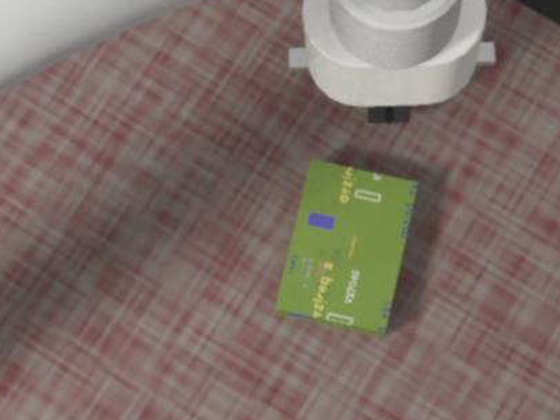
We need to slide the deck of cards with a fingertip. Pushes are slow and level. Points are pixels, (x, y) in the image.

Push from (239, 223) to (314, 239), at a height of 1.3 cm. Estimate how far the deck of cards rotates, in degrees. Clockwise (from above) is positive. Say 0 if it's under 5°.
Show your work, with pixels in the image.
In the image, it goes mostly right.
The center of mass is at (347, 247).
The push's line passes through the center of mass.
Pushing right, through the center of mass, slides it with almost no turn.
Answer: 0
